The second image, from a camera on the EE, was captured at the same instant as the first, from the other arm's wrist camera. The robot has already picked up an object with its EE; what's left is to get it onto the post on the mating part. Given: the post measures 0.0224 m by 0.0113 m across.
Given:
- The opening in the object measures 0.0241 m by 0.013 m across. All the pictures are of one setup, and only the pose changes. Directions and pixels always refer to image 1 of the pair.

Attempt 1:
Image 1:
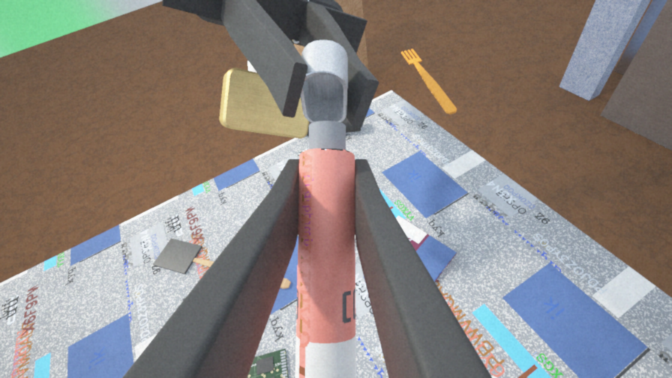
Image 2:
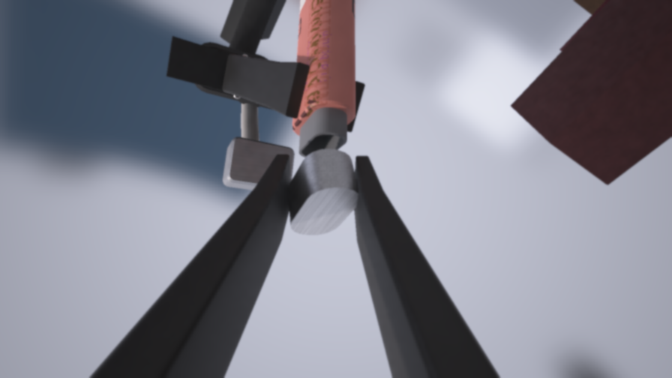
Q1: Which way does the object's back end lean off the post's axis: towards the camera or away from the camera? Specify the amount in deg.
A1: Away, 19 deg
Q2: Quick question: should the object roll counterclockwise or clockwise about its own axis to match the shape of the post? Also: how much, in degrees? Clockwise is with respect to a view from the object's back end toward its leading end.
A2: Counterclockwise, 1 deg
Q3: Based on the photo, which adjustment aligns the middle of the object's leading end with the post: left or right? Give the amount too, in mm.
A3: Right, 1 mm
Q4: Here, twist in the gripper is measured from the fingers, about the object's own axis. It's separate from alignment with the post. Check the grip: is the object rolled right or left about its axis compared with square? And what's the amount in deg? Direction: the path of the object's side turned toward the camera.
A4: Left, 25 deg
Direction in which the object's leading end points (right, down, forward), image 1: [-0.01, 0.89, -0.46]

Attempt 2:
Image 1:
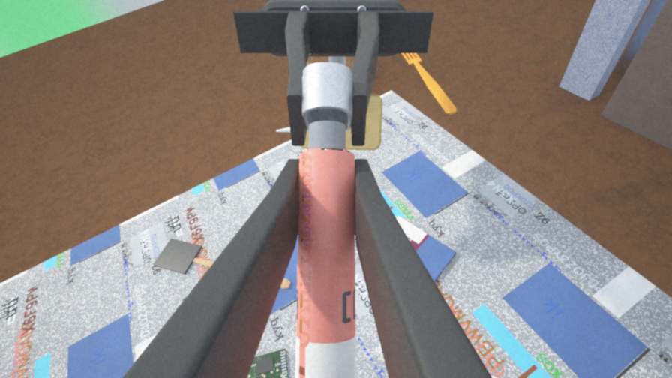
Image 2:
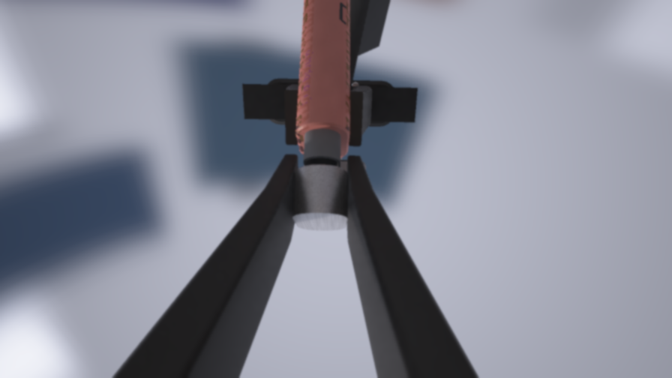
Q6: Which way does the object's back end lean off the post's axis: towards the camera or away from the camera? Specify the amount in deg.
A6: 0 deg
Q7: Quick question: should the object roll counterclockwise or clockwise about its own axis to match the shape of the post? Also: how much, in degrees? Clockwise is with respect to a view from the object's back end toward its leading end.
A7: 0 deg
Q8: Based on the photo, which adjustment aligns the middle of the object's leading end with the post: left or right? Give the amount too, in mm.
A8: 0 mm
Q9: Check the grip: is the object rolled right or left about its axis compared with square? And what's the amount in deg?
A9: 0 deg
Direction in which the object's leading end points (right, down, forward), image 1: [0.00, 0.99, -0.14]

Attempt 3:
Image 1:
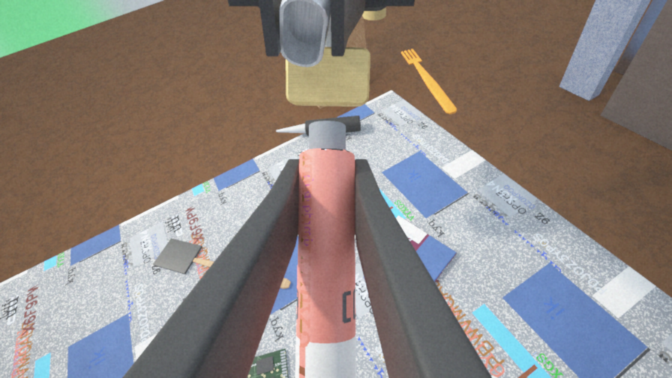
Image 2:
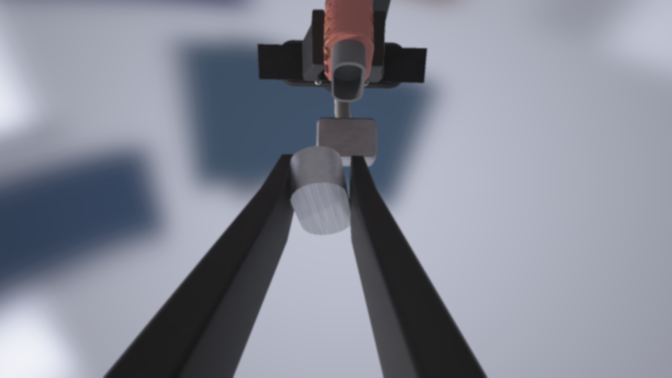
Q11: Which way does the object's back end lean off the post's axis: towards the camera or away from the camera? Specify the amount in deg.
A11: Away, 20 deg
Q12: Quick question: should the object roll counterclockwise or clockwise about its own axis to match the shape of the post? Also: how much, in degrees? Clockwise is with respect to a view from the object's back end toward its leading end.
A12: Clockwise, 8 deg
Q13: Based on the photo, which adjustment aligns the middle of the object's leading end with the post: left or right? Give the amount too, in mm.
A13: Right, 9 mm
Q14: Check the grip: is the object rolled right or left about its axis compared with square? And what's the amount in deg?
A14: Right, 9 deg
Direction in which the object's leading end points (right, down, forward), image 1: [-0.11, 0.87, -0.49]

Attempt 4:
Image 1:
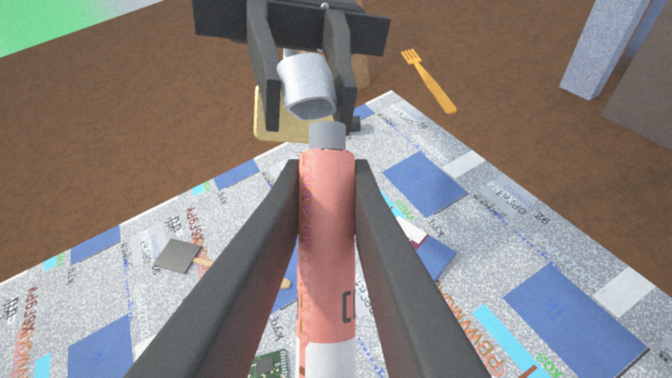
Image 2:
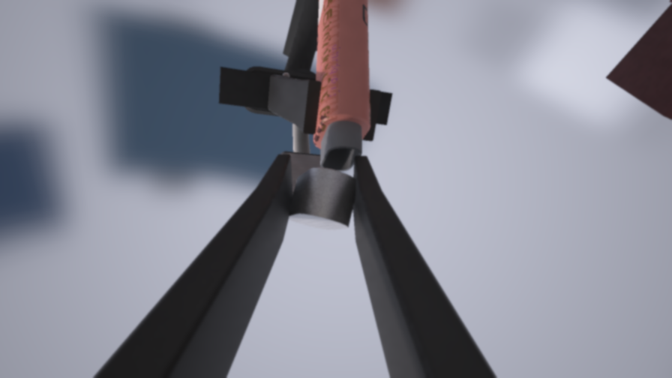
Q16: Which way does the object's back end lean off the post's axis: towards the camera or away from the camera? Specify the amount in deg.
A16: Towards, 5 deg
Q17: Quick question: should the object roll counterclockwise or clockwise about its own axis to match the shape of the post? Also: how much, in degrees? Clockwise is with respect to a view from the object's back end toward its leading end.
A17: Counterclockwise, 10 deg
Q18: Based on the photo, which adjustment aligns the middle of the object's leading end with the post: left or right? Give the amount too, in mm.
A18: Right, 5 mm
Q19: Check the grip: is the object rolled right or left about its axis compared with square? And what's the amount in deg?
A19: Left, 22 deg
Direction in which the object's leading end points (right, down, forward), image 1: [0.20, 0.98, -0.05]
